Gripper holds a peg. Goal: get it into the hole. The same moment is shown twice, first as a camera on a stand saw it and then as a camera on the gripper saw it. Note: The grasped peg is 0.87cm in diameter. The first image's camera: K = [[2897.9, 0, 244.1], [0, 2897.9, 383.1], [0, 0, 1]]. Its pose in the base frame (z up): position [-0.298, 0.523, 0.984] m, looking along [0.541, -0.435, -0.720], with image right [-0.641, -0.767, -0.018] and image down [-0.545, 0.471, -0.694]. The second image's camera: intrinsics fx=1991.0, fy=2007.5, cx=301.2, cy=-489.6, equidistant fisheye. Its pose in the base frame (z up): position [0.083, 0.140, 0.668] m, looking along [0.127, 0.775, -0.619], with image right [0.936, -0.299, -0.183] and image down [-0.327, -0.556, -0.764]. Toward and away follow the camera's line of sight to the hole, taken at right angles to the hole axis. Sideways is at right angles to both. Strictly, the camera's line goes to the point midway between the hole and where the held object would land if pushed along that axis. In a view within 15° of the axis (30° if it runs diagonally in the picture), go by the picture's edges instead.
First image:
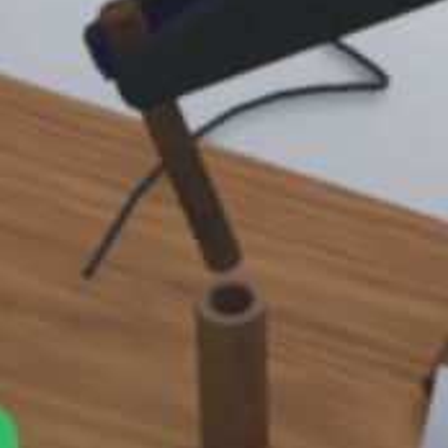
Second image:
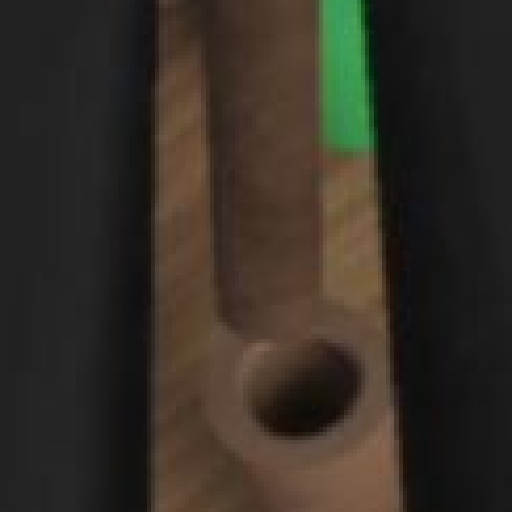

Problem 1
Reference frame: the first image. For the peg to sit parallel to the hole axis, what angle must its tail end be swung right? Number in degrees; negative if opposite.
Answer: 16.9

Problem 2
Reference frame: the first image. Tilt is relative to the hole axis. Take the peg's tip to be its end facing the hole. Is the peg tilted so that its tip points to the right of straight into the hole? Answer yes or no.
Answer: yes

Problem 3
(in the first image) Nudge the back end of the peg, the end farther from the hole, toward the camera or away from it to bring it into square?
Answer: Toward the camera

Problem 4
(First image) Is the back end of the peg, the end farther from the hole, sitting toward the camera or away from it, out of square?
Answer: Away from it

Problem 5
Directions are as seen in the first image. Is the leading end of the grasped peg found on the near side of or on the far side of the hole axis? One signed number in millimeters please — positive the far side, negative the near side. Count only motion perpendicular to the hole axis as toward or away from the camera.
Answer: -0.4
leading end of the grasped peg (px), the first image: [225, 260]
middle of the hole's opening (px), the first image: [230, 298]
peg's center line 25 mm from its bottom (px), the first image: [190, 179]
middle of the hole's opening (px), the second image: [298, 381]
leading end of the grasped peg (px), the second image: [269, 304]
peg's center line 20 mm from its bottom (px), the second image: [263, 124]
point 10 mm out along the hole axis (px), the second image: [276, 330]
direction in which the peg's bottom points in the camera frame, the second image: [0.01, 0.91, 0.42]
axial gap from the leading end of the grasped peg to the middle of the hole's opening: 12.6 mm
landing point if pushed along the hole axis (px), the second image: [298, 370]
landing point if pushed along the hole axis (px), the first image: [226, 300]
